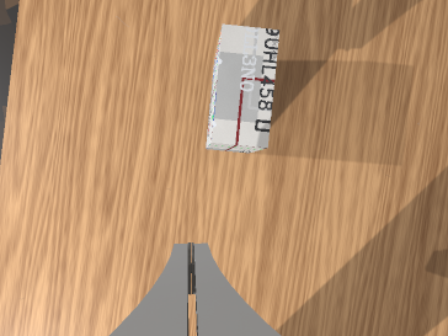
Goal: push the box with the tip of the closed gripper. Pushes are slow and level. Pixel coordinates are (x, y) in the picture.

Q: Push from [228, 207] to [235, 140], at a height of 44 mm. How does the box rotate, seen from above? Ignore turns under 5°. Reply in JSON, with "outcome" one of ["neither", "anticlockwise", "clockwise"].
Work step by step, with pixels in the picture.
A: In the picture, it goes mostly up.
The center of mass is at [237, 98]. Projected to the push's height, it's at [239, 94].
The push's line passes through the center of mass.
Pushing up, through the center of mass, slides it with almost no turn.
Answer: {"outcome": "neither"}
